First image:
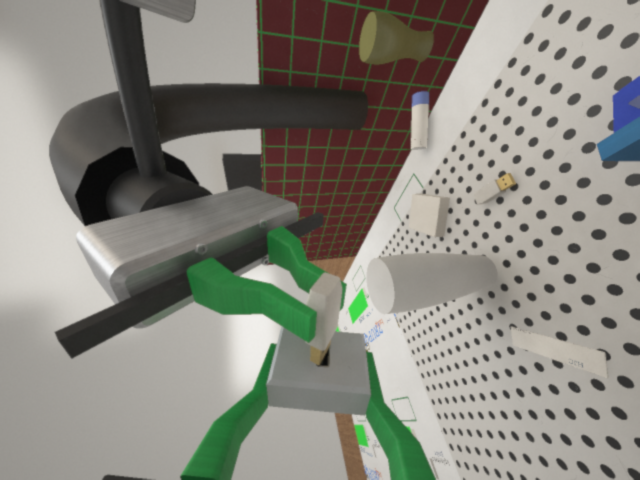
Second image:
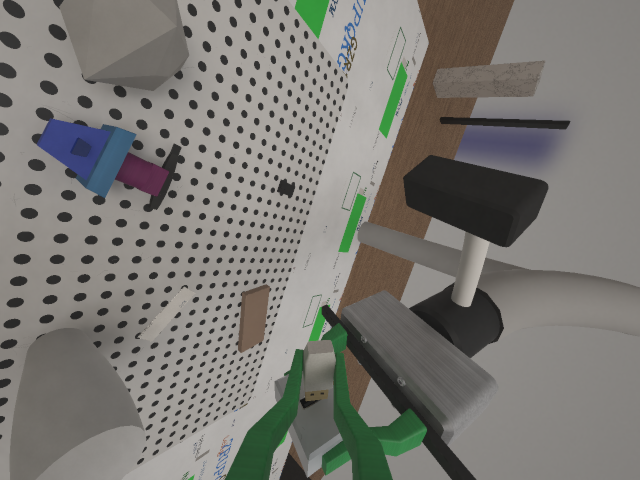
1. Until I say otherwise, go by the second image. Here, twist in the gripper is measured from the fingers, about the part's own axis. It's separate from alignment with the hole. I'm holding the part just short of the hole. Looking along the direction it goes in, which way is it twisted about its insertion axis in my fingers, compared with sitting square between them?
Counterclockwise
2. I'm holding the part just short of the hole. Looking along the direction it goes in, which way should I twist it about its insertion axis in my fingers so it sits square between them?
Clockwise
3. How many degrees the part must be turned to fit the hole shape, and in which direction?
23° counterclockwise
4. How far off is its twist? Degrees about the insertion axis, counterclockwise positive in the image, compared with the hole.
-23
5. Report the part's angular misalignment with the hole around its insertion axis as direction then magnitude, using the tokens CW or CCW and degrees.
CW 23
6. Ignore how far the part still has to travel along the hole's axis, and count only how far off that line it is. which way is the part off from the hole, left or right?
right
